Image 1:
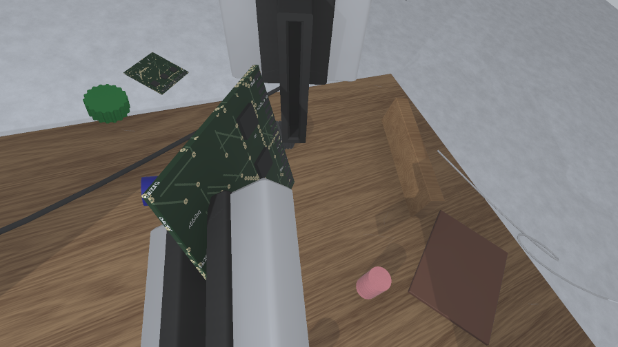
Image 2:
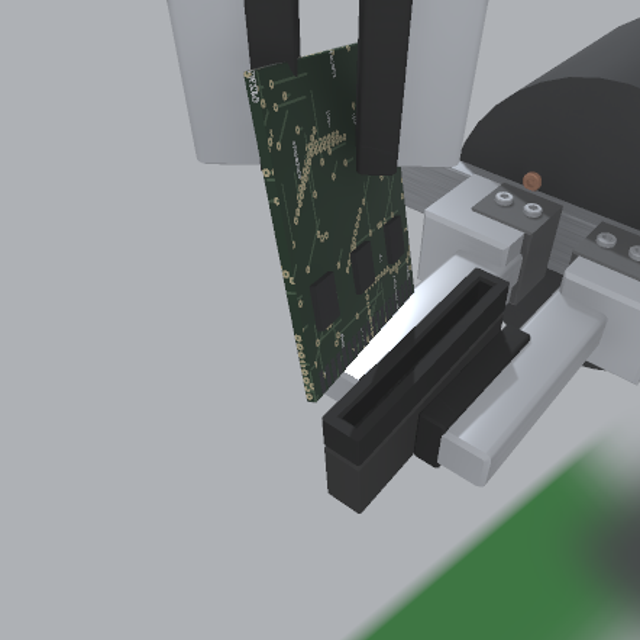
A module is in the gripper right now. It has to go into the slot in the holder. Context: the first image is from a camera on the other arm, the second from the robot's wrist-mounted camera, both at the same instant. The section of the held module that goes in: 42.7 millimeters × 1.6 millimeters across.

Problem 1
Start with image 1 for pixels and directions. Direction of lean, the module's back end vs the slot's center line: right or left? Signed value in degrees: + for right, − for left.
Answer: -19
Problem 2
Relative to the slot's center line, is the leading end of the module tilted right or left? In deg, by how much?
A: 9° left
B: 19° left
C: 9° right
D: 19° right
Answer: D
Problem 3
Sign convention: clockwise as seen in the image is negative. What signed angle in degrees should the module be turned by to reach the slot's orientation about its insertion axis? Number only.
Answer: -16
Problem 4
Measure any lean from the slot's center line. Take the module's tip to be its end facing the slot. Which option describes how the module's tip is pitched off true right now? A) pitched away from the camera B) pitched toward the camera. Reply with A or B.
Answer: A
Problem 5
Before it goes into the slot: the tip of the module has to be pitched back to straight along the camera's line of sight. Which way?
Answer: Toward the lens
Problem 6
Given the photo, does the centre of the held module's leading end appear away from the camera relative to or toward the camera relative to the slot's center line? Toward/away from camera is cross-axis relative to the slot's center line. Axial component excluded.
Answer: Away
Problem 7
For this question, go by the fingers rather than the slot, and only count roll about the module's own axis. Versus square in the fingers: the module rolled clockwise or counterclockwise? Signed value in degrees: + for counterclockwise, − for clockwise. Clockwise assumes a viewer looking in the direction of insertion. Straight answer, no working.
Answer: -26
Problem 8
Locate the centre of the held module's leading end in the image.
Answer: (276, 131)
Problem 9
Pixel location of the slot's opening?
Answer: (294, 92)
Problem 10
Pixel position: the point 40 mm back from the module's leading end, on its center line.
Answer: (211, 241)
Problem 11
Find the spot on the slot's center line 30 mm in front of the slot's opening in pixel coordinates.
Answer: (292, 185)
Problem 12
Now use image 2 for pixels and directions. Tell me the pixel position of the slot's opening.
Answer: (423, 344)
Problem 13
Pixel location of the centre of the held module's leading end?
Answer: (368, 340)
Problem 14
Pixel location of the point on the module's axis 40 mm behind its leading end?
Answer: (332, 95)
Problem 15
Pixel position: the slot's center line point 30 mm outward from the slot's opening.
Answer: (434, 207)
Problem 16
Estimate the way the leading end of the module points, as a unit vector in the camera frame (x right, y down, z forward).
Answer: [0.13, 0.89, 0.45]
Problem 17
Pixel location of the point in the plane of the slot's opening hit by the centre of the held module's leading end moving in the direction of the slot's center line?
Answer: (368, 364)
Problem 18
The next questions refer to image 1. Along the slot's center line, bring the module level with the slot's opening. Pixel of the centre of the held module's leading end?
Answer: (277, 115)
